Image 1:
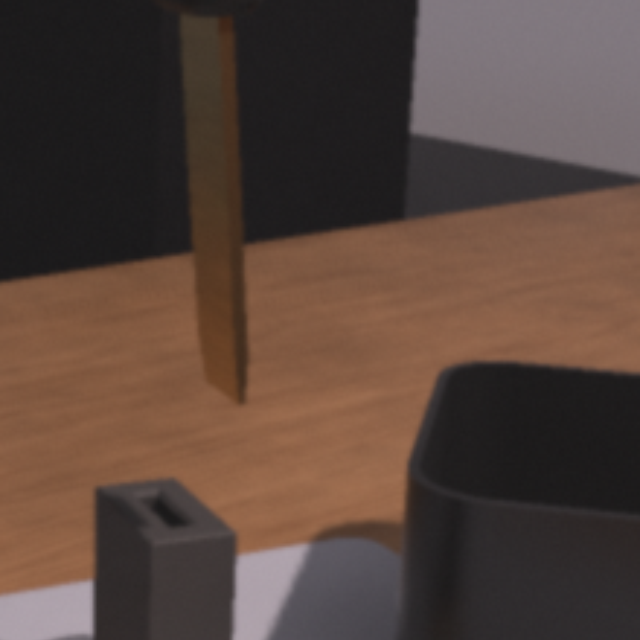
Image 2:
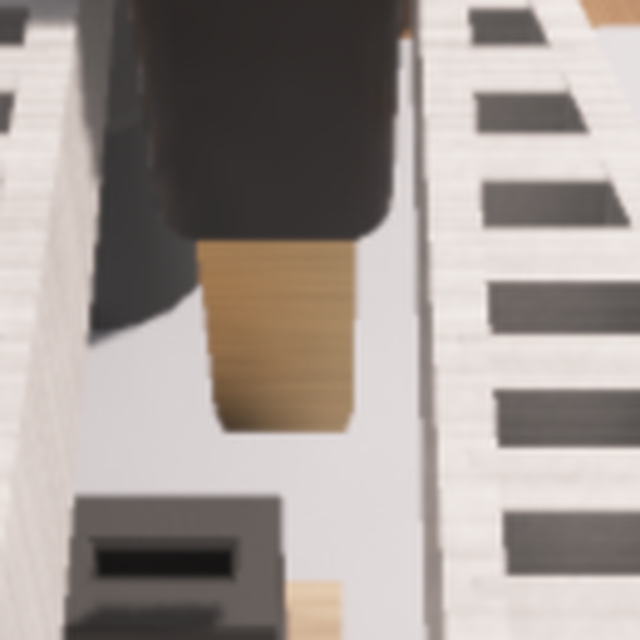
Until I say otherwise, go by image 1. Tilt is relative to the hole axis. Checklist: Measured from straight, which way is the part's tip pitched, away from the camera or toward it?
The tip is pitched 2° away from the camera.
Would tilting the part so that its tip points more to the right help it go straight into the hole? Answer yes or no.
no
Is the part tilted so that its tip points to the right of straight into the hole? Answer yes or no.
yes
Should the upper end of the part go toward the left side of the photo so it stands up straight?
No
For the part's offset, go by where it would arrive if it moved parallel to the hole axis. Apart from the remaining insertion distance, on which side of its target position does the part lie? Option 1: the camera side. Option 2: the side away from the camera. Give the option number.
1
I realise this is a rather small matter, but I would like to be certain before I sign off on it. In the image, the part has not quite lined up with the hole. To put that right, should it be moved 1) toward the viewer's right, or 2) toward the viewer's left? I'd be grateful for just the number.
2
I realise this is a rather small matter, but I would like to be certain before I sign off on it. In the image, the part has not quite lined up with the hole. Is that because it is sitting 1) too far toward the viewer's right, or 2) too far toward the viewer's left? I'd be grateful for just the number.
1
